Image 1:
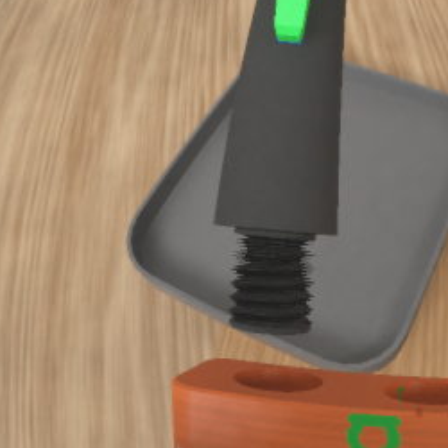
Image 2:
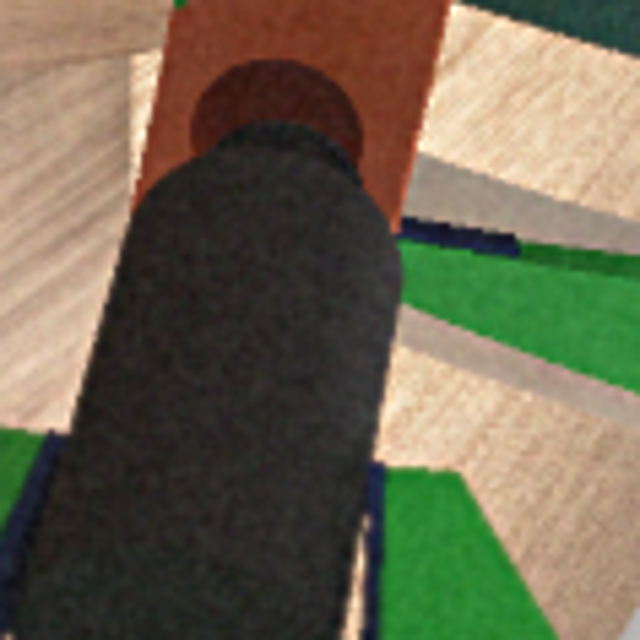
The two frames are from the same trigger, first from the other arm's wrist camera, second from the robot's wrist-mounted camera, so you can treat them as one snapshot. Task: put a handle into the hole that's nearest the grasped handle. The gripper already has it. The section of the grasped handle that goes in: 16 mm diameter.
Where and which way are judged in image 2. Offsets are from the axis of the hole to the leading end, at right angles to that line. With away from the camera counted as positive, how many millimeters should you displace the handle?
-1.5 mm
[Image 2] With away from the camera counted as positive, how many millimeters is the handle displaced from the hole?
1.5 mm
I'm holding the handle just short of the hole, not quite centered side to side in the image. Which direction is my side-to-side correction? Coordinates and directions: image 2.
Leftward.
